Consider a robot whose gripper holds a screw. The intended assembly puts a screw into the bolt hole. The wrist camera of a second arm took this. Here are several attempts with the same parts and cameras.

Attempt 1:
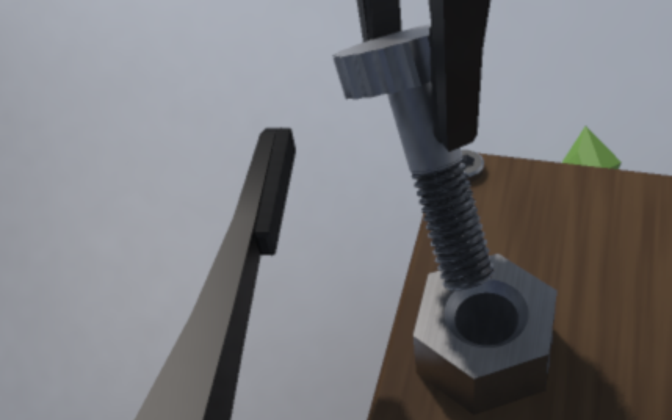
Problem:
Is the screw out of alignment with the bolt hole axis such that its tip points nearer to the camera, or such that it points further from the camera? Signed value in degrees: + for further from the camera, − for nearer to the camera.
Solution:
-32
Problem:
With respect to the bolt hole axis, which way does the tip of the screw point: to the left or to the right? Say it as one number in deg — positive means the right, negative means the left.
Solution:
15
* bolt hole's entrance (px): (486, 312)
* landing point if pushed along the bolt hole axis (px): (469, 291)

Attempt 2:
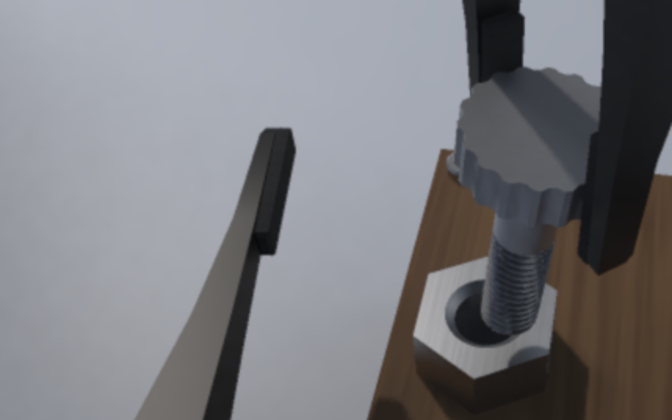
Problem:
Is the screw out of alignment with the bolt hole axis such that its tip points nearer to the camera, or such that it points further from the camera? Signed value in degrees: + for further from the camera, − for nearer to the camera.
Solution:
2
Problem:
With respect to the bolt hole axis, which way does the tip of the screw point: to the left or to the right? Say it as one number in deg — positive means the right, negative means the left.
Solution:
-5
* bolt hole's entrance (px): (486, 312)
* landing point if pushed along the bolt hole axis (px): (508, 338)

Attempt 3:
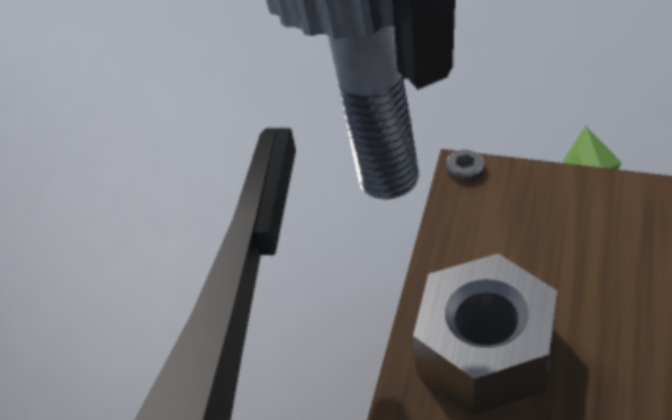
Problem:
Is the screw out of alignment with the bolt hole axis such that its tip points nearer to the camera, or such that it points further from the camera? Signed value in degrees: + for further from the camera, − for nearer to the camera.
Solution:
-1
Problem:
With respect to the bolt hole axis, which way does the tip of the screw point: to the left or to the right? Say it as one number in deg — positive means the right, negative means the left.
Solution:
4
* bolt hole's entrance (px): (486, 312)
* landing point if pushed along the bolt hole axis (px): (399, 284)

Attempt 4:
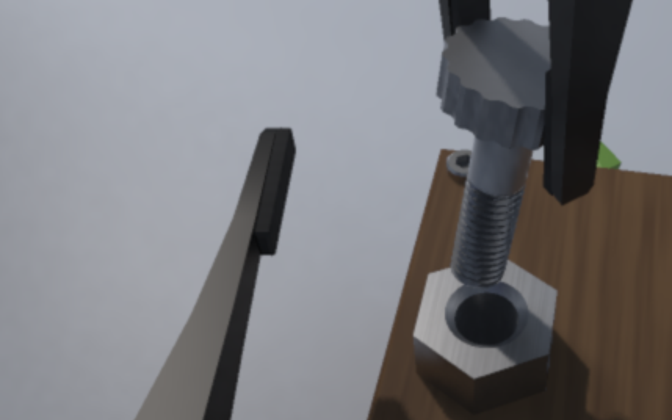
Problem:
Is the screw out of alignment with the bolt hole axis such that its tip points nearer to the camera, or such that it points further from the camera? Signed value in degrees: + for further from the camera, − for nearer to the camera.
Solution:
-5
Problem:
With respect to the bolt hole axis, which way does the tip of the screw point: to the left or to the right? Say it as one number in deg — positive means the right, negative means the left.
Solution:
-8
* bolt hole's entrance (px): (486, 312)
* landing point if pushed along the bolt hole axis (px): (477, 291)

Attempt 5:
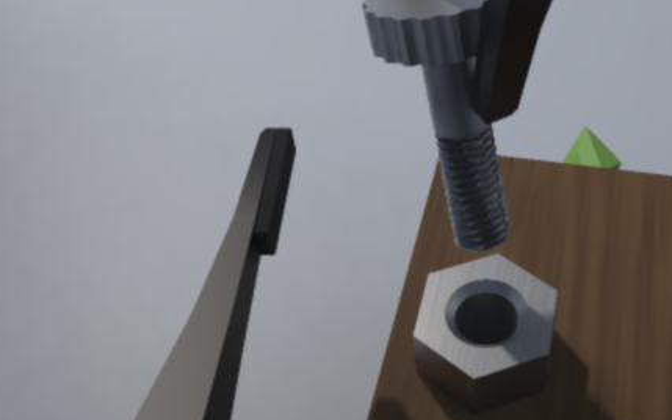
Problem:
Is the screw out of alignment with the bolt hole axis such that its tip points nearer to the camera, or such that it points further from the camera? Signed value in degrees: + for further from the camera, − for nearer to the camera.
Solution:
-17
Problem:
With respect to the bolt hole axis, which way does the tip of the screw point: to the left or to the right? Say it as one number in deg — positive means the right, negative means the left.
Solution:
9
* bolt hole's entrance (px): (486, 312)
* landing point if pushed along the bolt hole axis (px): (482, 283)

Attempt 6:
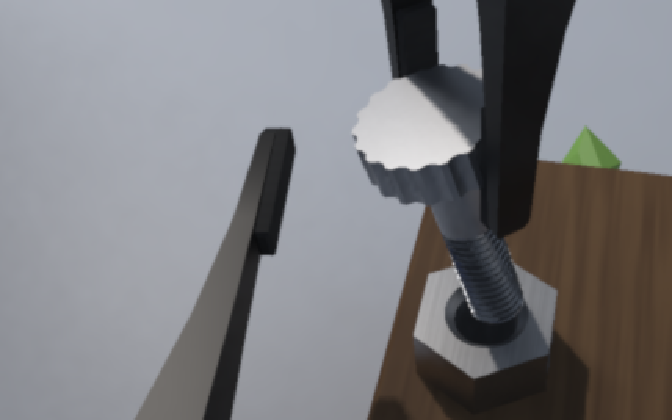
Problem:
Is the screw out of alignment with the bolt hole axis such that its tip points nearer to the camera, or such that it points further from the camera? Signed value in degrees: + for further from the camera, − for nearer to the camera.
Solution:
-3
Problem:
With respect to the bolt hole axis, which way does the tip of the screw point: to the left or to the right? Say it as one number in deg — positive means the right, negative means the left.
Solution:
14
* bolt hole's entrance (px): (486, 312)
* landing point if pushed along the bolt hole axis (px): (498, 307)

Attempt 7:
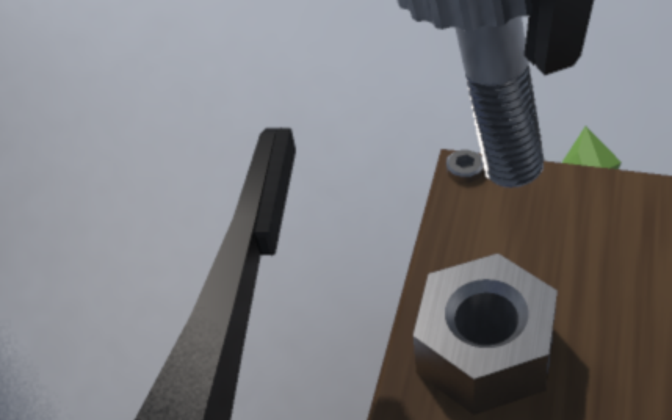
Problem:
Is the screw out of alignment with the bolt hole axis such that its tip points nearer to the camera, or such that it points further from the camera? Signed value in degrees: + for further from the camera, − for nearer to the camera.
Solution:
0
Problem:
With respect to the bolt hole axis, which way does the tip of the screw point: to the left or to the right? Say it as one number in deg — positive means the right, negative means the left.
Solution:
9
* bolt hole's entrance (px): (486, 312)
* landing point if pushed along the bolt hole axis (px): (510, 277)

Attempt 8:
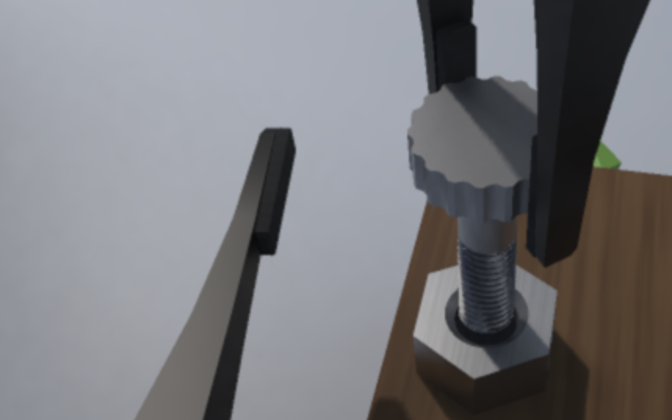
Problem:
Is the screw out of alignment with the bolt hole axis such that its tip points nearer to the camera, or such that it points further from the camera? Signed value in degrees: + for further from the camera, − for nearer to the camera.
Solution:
0
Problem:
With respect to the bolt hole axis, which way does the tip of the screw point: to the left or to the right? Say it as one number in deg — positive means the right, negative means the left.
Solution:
0
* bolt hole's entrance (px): (486, 312)
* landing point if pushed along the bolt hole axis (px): (486, 312)
